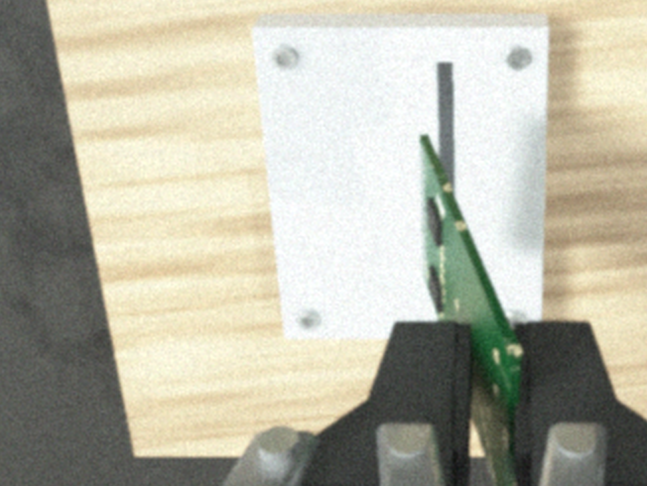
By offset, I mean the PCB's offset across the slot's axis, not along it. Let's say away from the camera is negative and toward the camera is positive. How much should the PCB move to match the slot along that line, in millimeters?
+3.8 mm

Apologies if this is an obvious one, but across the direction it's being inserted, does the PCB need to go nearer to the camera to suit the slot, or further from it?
nearer

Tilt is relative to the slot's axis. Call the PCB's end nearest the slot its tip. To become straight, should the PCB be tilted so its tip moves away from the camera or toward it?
It should be tilted so its tip moves away from the camera.

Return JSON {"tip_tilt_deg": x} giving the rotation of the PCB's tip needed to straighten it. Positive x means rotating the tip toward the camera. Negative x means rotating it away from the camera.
{"tip_tilt_deg": -5}

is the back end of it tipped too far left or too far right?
right

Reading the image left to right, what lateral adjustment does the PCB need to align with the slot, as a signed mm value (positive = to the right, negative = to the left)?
+2.5 mm

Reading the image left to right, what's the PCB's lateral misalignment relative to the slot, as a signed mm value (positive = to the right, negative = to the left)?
-2.5 mm

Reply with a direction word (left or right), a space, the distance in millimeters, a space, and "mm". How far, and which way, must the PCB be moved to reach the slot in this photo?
right 2.5 mm
